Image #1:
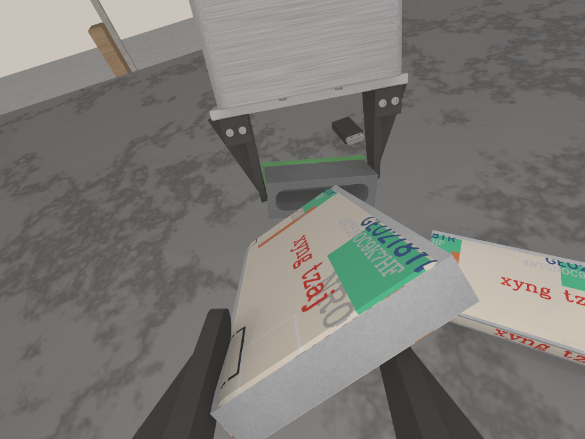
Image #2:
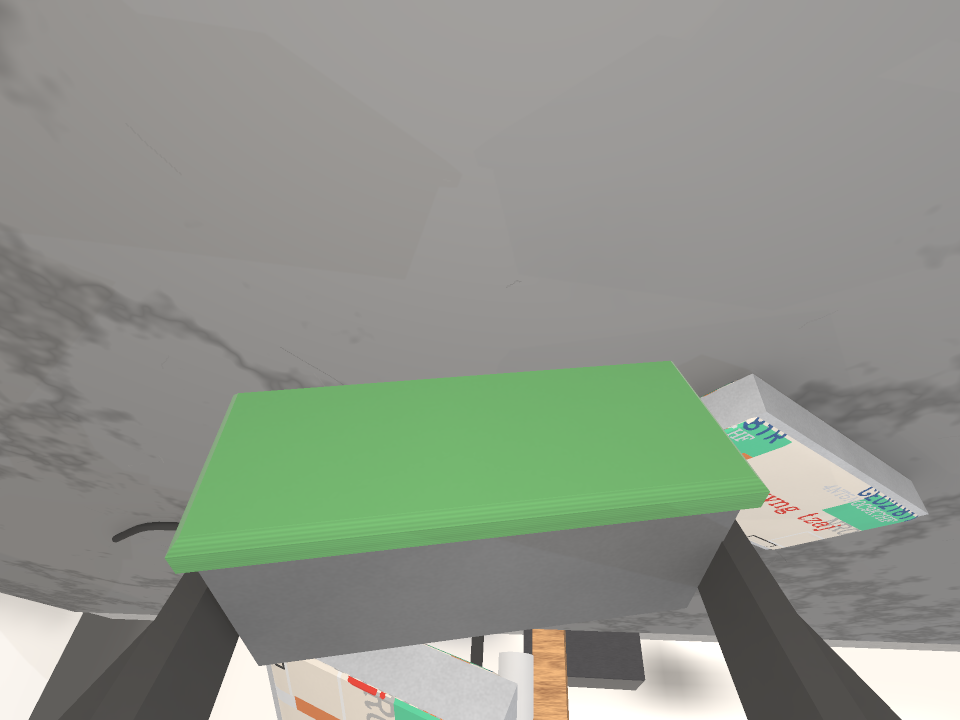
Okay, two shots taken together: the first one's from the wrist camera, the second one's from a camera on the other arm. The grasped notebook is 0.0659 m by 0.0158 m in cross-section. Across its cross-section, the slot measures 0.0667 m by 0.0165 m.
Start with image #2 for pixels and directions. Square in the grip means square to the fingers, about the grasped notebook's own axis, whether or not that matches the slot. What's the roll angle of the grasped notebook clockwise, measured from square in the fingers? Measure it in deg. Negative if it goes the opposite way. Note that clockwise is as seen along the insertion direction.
-33
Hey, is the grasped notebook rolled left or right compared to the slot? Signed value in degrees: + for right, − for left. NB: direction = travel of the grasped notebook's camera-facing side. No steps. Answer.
-32
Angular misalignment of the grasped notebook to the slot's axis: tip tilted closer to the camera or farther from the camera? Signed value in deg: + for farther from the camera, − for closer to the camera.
17
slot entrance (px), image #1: (322, 197)
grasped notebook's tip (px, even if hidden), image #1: (296, 226)
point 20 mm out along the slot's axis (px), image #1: (328, 211)
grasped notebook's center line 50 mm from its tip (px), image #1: (306, 256)
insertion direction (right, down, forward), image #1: [-0.12, -0.52, 0.85]
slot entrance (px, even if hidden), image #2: (474, 564)
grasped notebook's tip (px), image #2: (379, 655)
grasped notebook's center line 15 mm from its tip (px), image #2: (383, 699)
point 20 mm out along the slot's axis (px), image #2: (473, 612)
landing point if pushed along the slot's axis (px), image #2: (359, 580)
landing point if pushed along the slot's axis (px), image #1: (290, 199)
